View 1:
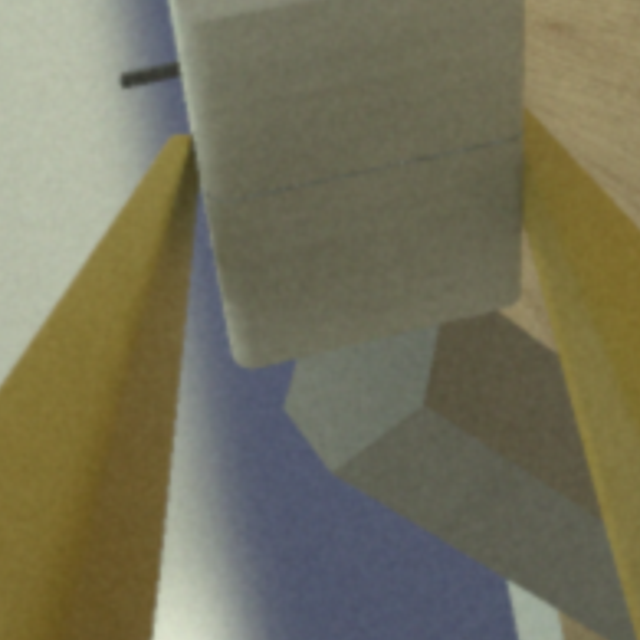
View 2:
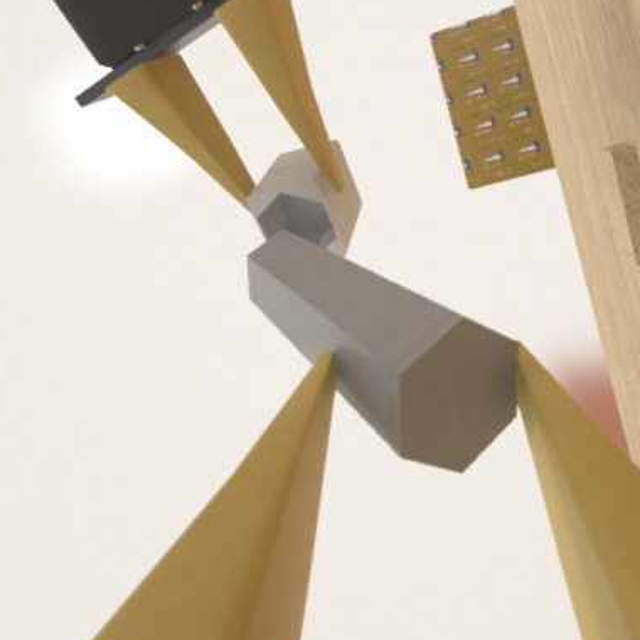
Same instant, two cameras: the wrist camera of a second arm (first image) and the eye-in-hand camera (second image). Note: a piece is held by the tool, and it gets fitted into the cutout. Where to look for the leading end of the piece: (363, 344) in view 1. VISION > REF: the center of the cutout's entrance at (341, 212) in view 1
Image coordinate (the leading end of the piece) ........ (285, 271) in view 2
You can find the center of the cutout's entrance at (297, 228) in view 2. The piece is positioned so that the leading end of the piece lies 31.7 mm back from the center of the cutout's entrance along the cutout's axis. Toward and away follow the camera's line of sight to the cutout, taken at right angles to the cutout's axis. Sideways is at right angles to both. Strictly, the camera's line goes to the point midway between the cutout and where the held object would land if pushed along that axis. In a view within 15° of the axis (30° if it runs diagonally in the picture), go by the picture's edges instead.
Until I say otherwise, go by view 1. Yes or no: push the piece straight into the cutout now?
No. Tilt the piece's rear end 42 degrees left, pivoting on its tip. Roll it 21 degrees counterclockwise, as seen from its rear end. Move the piece 2 mm left and 4 mm toward the camera. Then guide it straight in.
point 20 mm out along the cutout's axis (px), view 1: (350, 311)
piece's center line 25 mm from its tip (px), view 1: (470, 415)
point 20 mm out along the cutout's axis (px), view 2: (285, 251)
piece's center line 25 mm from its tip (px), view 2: (305, 286)
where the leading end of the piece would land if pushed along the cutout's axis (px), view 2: (303, 232)
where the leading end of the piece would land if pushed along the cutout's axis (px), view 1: (350, 193)

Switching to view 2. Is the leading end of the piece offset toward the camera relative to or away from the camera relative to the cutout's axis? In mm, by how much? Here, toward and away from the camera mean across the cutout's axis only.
away, 1 mm
